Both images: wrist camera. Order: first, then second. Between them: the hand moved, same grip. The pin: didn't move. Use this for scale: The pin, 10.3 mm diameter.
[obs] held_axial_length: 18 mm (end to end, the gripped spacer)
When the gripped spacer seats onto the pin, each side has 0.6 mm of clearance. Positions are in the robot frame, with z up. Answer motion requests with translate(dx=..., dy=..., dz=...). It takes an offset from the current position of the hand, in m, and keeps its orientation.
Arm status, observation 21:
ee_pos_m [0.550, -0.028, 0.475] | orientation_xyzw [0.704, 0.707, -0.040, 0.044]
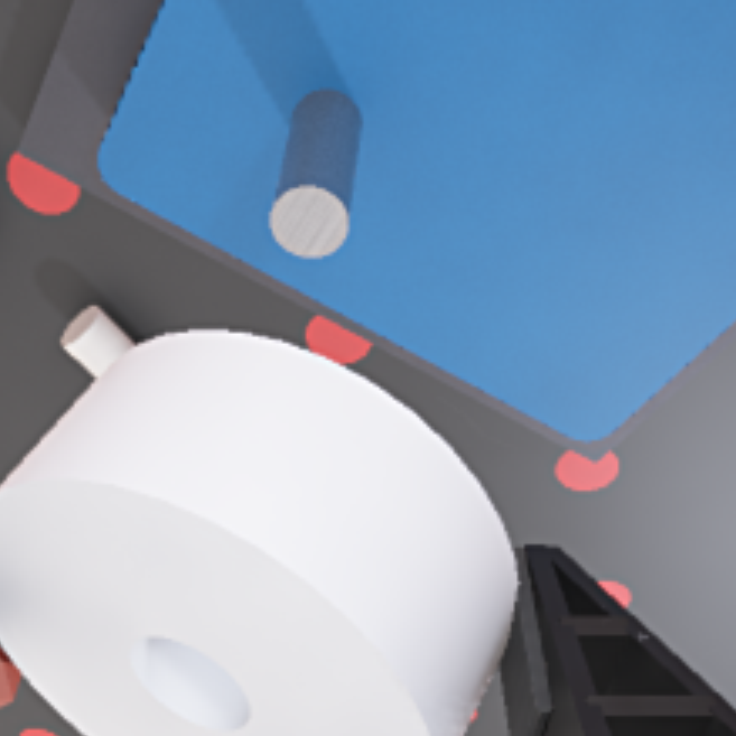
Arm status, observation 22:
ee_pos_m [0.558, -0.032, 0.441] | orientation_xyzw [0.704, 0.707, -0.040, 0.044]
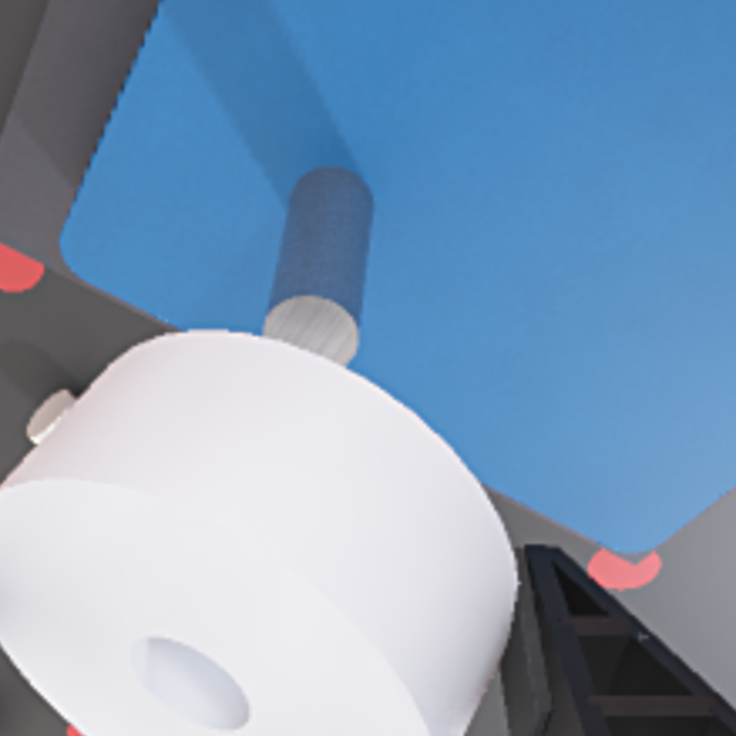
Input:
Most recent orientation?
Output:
[0.704, 0.707, -0.040, 0.044]

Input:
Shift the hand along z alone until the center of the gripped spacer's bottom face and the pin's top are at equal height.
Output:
translate(dx=0.000, dy=0.000, dz=-0.029)

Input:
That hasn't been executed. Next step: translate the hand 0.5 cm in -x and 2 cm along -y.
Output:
translate(dx=-0.005, dy=-0.020, dz=0.000)

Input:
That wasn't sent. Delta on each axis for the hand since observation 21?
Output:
[0.008, -0.004, -0.034]
